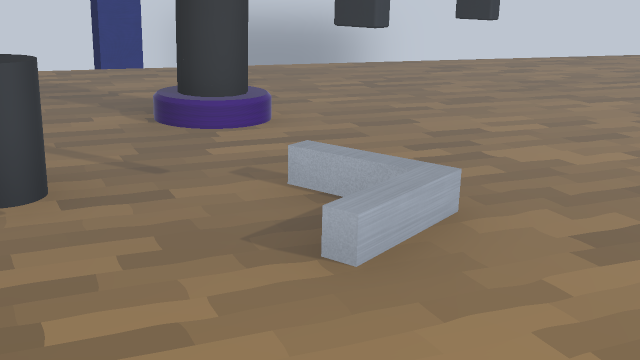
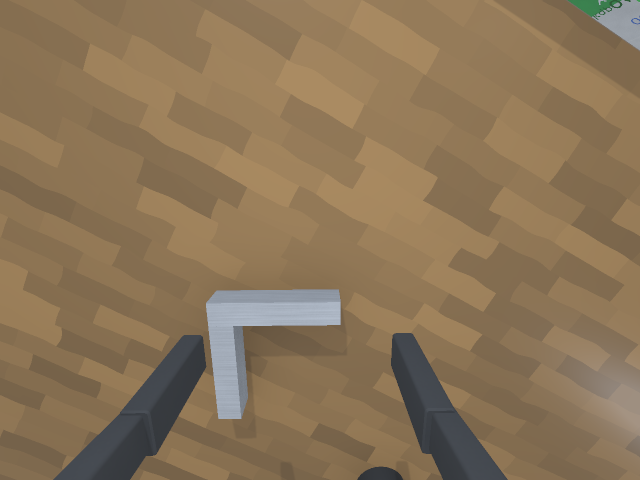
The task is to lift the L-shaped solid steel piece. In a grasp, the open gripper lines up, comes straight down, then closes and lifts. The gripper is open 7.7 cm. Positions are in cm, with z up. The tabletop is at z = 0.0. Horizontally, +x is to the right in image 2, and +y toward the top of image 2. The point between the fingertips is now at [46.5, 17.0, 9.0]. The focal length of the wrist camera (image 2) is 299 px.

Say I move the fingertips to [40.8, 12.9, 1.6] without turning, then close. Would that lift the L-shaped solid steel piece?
Yes.

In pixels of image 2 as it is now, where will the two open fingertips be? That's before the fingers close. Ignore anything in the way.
[167, 339] and [279, 338]

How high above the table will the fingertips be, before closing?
1.6 cm
